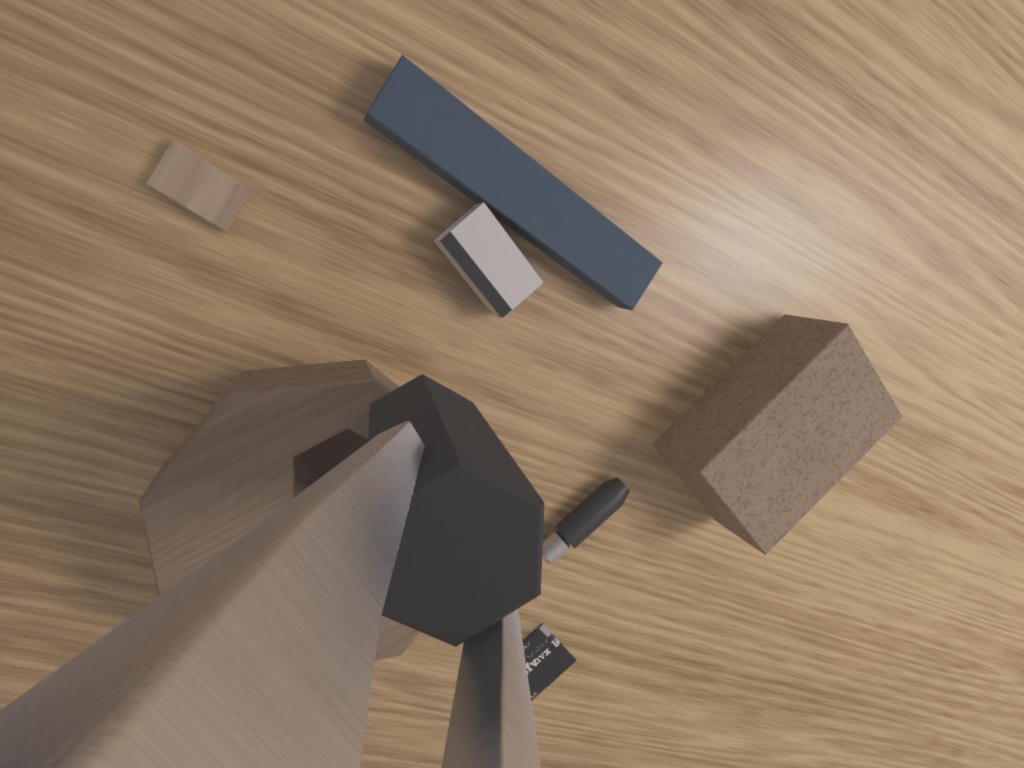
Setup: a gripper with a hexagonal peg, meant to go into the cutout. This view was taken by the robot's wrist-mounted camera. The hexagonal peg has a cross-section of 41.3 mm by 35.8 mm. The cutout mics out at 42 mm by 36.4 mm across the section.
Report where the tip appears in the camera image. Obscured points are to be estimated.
[422, 430]

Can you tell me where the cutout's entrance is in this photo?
[346, 484]

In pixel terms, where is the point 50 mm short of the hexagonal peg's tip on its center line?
[434, 476]

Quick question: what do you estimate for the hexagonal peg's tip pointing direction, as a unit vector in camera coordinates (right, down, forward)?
[-0.20, -0.20, 0.96]

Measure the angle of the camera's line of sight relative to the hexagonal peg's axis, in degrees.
15.3°

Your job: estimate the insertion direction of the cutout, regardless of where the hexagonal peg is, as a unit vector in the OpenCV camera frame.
[-0.29, -0.23, 0.93]

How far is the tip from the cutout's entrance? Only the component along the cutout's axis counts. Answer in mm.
8 mm

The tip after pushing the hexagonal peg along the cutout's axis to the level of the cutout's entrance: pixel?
[418, 424]

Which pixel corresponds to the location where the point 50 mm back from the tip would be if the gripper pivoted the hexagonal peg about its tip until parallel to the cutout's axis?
[451, 480]

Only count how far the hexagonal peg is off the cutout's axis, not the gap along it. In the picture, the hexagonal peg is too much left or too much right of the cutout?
Too much right

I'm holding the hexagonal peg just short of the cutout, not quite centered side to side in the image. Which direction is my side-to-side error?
Rightward.

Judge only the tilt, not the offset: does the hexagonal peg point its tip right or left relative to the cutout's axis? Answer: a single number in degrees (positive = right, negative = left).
4.7

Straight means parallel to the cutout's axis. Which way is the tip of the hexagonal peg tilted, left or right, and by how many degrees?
Right, 4.7 degrees

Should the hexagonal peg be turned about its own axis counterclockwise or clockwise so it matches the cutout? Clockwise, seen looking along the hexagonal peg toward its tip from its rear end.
Clockwise

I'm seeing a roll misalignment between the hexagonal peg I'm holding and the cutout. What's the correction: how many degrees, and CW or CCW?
3.0° CW

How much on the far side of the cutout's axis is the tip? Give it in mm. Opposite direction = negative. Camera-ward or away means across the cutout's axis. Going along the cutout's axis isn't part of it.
-13

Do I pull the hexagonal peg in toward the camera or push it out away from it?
Push it out away from the camera, 13 mm.

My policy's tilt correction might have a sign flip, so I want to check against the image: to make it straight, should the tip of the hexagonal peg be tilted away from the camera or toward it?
The tip should be tilted toward the camera.

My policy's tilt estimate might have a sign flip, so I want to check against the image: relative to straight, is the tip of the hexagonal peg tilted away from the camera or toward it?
The tip is tilted away from the camera.
